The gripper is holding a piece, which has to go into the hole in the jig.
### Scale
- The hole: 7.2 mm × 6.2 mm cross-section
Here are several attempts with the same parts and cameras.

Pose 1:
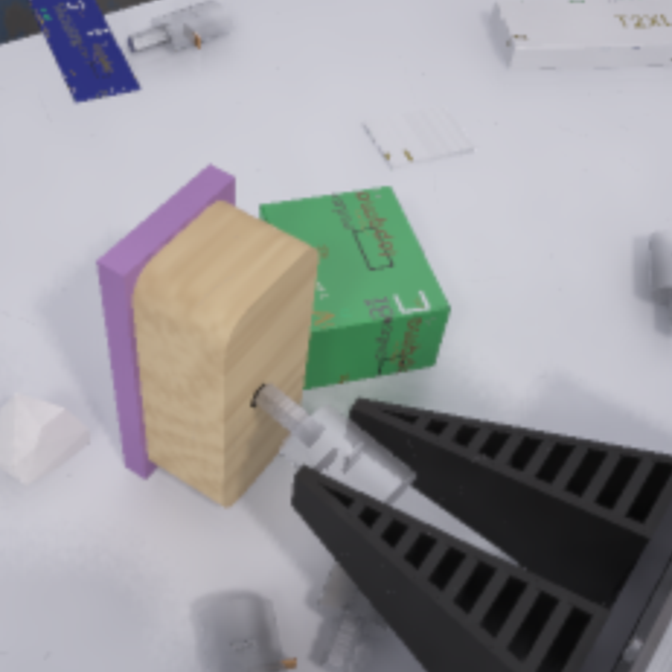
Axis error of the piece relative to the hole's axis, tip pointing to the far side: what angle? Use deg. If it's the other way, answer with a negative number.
2

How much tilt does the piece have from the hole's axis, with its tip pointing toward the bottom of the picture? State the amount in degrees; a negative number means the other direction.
-9

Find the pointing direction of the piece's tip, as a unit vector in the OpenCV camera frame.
[-0.72, -0.62, 0.30]

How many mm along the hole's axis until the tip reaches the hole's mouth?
1.4 mm

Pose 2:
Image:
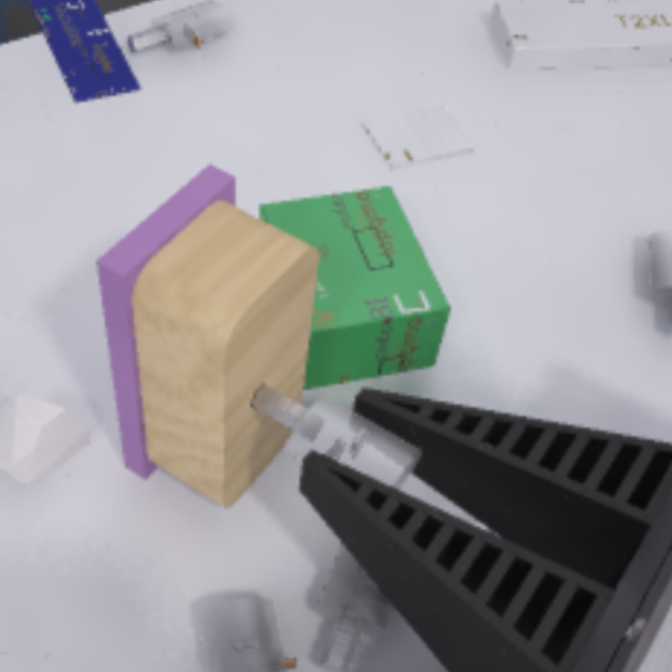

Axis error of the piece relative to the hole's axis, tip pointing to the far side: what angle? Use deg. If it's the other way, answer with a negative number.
0

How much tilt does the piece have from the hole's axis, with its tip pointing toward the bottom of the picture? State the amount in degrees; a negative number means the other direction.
0

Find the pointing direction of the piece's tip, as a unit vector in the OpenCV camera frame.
[-0.82, -0.49, 0.28]

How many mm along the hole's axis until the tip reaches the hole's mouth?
0.1 mm

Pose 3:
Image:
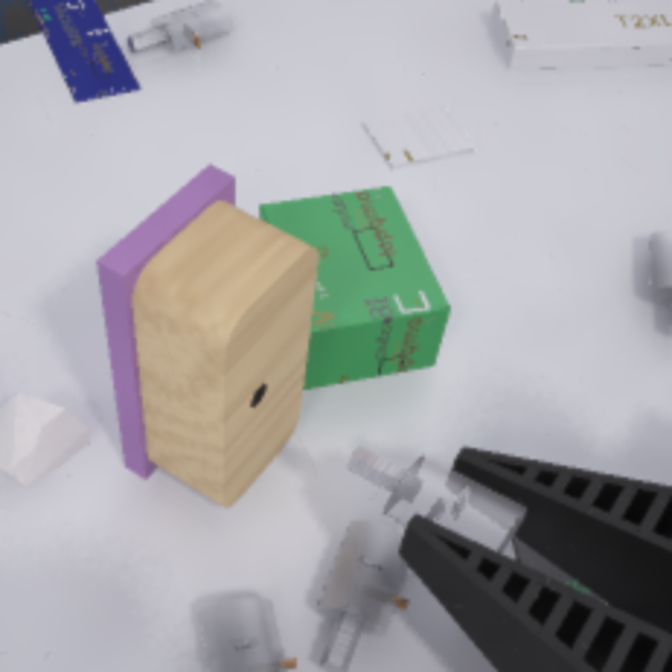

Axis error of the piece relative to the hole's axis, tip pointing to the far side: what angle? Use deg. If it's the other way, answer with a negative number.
5

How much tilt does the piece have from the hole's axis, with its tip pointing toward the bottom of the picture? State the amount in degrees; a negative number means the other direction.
3

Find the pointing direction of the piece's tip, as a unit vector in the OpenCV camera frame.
[-0.82, -0.45, 0.36]

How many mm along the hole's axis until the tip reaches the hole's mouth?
26.0 mm

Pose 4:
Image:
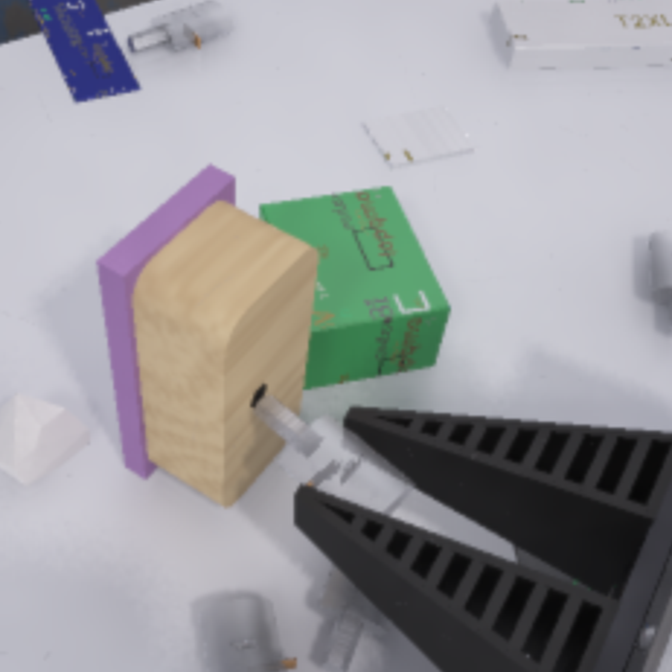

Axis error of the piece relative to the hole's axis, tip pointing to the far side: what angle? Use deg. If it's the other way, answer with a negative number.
1

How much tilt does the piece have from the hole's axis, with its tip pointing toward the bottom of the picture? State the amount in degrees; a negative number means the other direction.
-9

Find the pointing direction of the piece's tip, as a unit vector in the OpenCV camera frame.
[-0.73, -0.62, 0.29]

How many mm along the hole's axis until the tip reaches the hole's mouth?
2.0 mm

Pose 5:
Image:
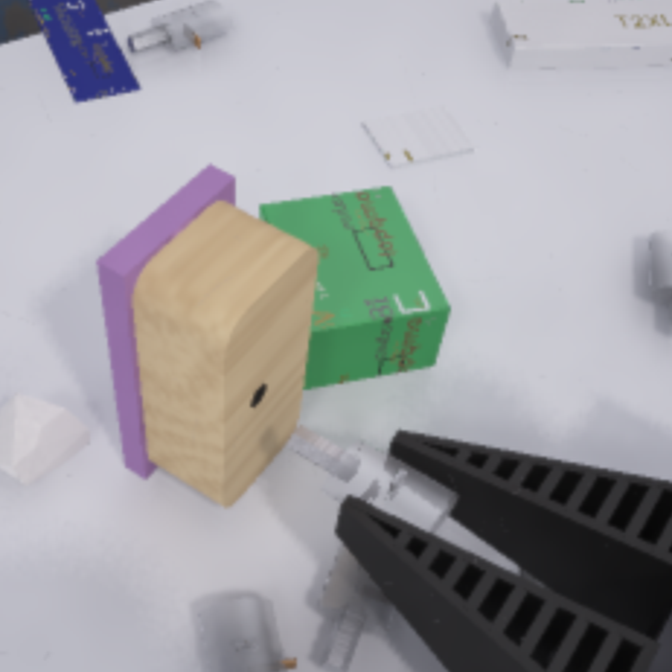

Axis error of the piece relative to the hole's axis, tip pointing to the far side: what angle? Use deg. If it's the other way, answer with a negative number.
2

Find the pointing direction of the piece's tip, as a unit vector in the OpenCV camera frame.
[-0.81, -0.49, 0.31]

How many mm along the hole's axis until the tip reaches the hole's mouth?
11.6 mm

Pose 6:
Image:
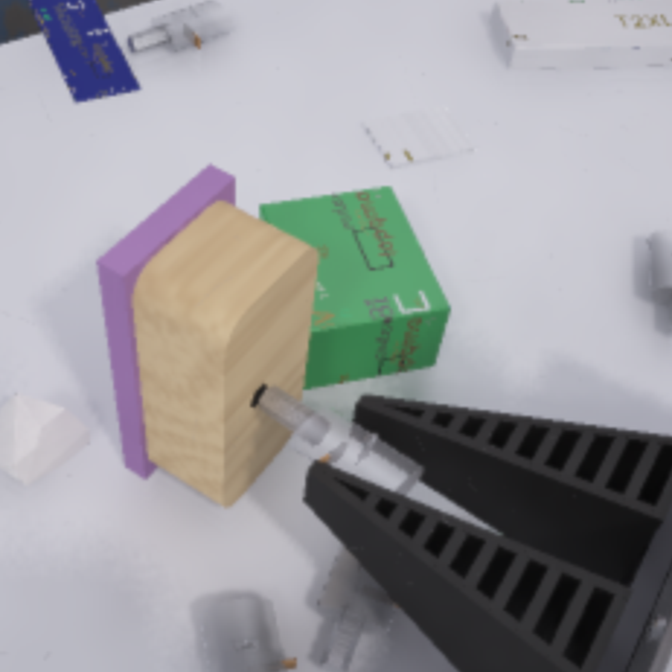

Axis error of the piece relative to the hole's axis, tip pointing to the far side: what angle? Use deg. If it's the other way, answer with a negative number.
2

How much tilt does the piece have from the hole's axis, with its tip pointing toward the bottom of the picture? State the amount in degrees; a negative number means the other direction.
-3

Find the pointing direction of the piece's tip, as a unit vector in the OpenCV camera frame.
[-0.78, -0.54, 0.31]

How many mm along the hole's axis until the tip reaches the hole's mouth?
2.1 mm

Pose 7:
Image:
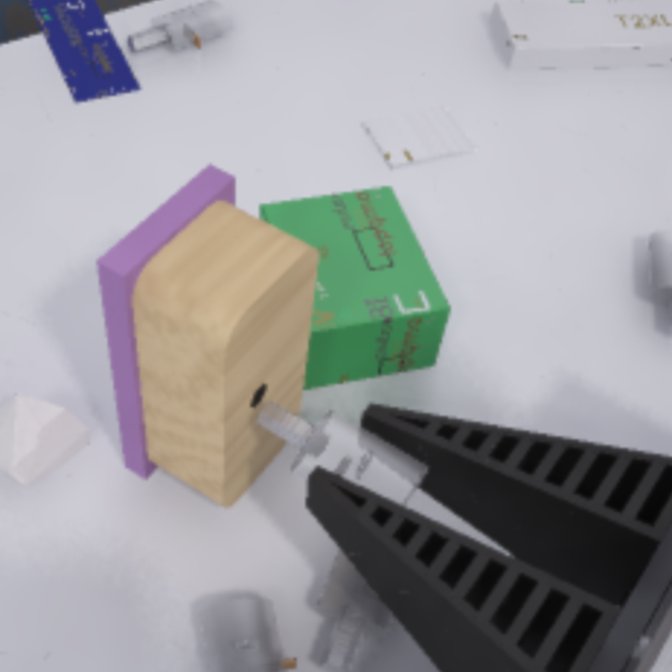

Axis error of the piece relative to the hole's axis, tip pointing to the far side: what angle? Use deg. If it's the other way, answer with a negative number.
-3

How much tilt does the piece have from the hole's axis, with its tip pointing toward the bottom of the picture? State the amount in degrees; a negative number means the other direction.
0

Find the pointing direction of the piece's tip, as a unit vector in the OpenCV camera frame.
[-0.83, -0.50, 0.22]

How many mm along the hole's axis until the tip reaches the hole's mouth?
3.3 mm

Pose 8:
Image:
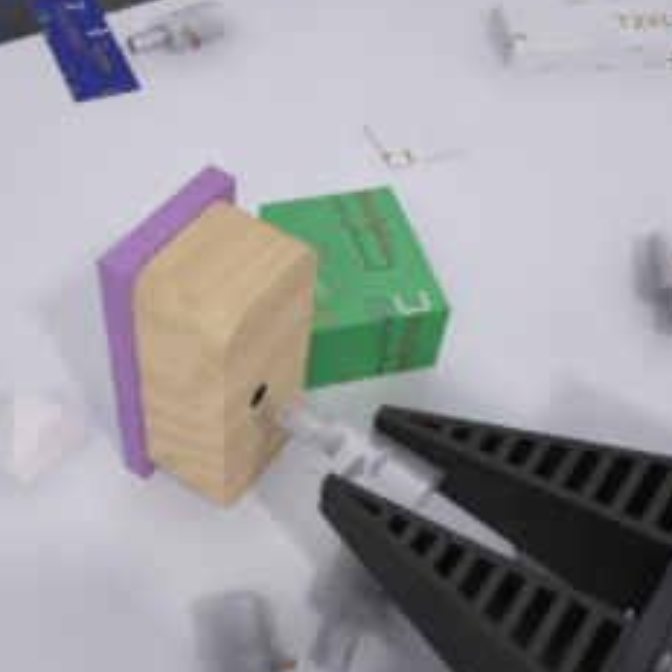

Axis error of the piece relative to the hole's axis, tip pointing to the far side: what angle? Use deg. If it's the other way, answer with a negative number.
1

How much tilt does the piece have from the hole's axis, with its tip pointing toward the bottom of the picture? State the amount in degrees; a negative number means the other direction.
-2

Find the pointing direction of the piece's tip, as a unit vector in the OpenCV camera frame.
[-0.80, -0.52, 0.30]

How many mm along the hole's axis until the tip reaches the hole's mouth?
6.7 mm
